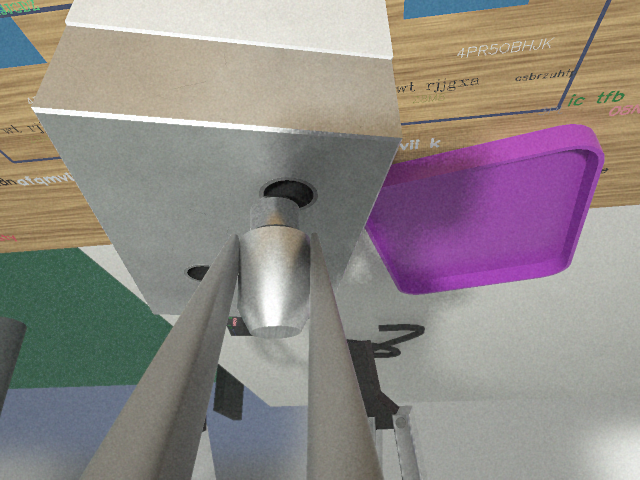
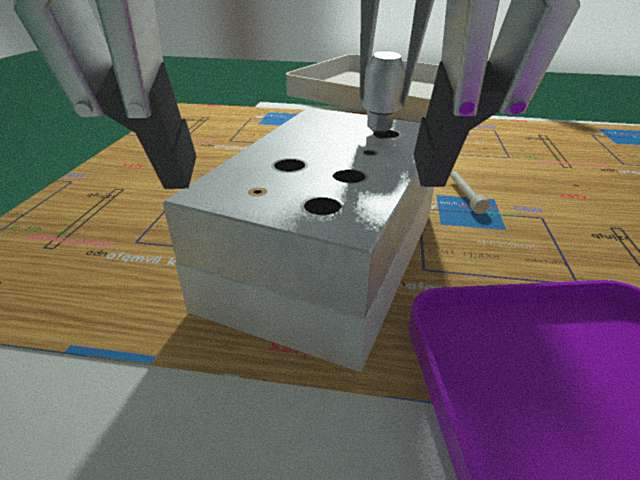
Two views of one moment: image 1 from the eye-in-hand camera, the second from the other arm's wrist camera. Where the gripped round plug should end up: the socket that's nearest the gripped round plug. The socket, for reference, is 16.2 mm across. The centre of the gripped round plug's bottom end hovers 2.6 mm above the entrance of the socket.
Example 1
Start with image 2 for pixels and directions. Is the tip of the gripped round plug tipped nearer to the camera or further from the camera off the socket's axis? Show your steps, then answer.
If it were straight, the gripped round plug would be seen about 71° from end-on
It's seen about 68° from end-on
Its back end leans 71 - 68 = 3° nearer to the camera, so its tip points further from the camera
=> further

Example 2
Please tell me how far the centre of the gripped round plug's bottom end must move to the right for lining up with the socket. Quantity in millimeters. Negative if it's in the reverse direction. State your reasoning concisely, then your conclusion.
Tip at [378, 129], socket at [385, 133]
Gap along the axis ≈ 2.6 mm
Pushed straight in, it lands at [378, 133]
Its miss has a component of 7.4 px to the left
Scale that way ≈ 1.68 px/mm
Offset = 7.4 / 1.68 = 4.4 mm
=> 4.4

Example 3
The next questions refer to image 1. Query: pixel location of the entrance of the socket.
[288, 195]

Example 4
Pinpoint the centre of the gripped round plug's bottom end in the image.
[275, 203]

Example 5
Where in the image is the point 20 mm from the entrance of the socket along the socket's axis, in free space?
[287, 250]

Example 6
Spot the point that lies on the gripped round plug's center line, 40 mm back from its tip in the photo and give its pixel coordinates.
[275, 326]

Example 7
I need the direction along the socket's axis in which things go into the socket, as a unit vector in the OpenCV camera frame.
[-0.01, -0.87, 0.49]

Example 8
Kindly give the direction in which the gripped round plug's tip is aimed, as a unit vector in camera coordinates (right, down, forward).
[-0.05, -0.90, 0.44]

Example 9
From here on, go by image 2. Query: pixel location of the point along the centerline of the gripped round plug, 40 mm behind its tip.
[386, 58]

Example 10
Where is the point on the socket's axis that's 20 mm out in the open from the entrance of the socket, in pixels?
[389, 100]

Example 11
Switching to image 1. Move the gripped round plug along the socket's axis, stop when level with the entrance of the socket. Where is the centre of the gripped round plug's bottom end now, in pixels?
[275, 197]
